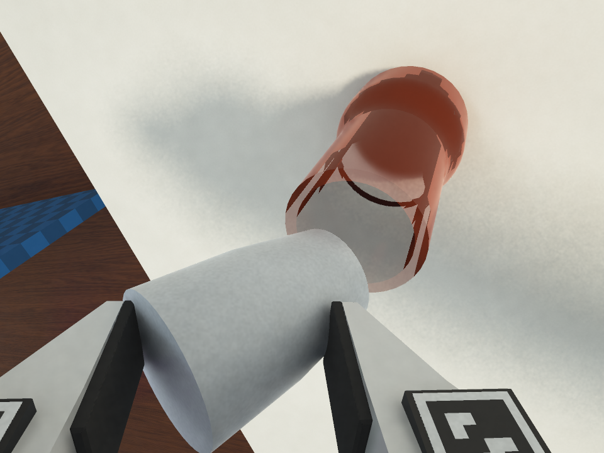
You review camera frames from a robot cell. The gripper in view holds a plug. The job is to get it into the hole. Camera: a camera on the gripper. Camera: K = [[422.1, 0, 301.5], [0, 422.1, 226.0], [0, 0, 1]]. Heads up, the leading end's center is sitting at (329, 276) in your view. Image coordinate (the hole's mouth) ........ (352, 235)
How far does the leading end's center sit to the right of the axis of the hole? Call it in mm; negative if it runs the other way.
-0.8
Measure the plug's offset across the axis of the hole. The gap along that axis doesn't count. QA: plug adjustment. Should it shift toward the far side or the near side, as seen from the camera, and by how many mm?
Near side, 5.6 mm
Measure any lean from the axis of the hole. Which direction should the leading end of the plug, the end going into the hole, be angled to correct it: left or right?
left
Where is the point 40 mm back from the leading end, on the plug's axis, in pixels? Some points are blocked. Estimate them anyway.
(190, 356)
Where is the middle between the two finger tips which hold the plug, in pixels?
(236, 332)
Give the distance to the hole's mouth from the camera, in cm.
11.6 cm
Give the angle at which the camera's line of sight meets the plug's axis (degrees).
53°
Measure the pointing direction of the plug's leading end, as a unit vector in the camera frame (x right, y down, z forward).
[0.74, -0.33, 0.59]
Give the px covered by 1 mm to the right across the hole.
3.7
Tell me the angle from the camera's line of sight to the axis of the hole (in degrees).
37°
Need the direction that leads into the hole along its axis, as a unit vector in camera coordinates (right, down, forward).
[0.36, -0.53, 0.77]
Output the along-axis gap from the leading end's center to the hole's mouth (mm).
12.7 mm
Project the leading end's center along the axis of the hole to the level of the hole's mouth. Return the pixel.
(343, 248)
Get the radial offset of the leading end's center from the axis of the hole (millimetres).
5.7 mm
